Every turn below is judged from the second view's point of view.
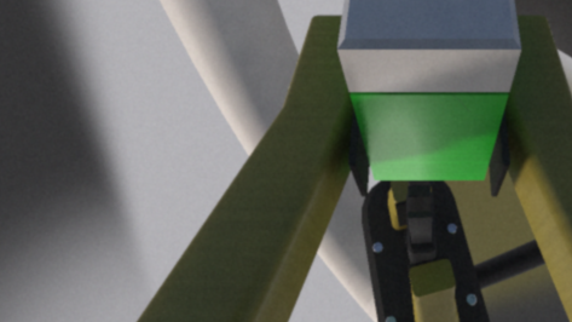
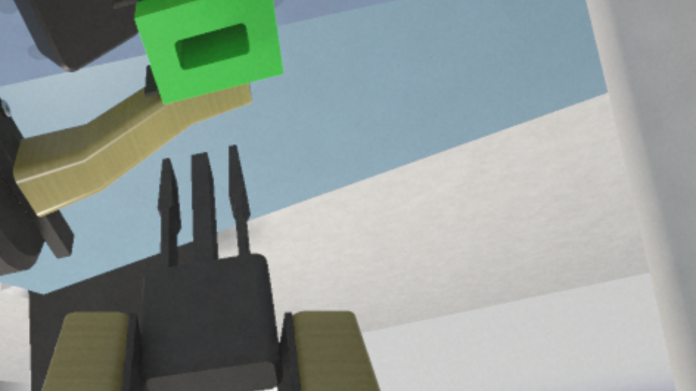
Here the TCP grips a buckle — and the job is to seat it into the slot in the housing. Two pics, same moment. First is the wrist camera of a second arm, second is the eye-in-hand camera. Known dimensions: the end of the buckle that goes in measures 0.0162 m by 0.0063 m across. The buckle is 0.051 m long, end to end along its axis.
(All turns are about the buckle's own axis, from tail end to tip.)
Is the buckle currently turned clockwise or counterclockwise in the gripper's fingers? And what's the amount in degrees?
counterclockwise, 11 degrees

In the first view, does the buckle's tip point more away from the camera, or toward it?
toward

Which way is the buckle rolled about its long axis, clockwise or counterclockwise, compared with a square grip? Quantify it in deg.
counterclockwise, 11 degrees
